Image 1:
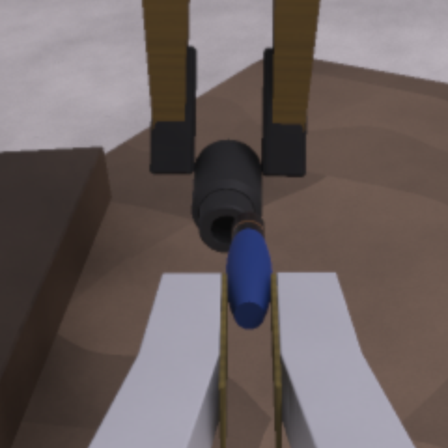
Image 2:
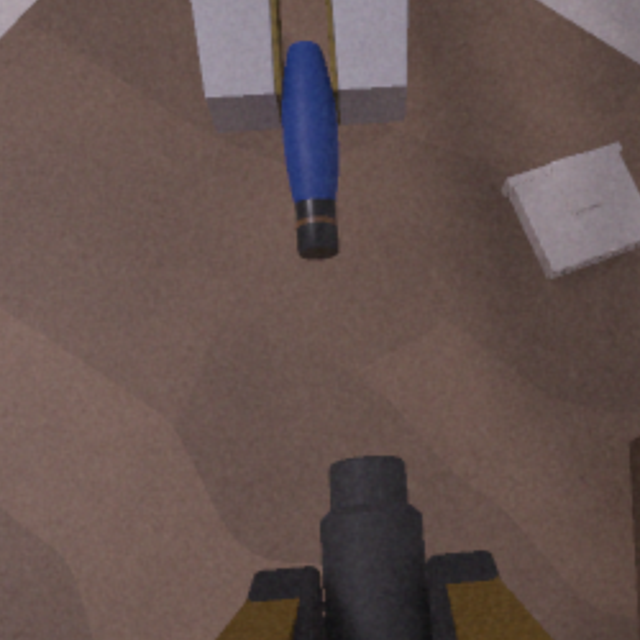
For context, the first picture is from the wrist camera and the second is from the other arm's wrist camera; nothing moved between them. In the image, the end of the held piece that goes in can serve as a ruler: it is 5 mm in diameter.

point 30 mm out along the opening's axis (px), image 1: (223, 327)
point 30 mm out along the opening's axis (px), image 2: (350, 243)
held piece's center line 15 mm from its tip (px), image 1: (248, 271)
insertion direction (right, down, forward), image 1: [0.02, -0.38, 0.92]
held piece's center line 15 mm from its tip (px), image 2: (310, 139)

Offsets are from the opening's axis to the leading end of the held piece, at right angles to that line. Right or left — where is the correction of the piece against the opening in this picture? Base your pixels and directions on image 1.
Left

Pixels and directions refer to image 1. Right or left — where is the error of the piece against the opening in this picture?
Right
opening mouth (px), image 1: (226, 230)
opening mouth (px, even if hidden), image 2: (366, 462)
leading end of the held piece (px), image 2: (318, 253)
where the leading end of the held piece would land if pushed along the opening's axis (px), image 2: (330, 443)
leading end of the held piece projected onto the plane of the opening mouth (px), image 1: (248, 158)

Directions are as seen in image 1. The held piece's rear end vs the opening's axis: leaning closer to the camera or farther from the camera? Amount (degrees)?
3° closer

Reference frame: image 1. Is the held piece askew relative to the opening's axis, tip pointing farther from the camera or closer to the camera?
farther
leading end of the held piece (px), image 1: (248, 225)

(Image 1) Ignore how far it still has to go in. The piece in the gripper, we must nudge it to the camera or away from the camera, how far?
Away from the camera, 14.2 mm.
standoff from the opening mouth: 23.1 mm
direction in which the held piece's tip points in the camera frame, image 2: [0.09, 0.96, -0.27]

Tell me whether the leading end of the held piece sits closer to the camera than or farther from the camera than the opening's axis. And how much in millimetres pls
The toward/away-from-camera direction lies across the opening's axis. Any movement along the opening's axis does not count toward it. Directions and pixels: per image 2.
14.0 mm closer

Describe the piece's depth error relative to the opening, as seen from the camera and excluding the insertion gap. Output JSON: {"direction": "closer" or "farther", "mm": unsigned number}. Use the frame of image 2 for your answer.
{"direction": "closer", "mm": 14.0}
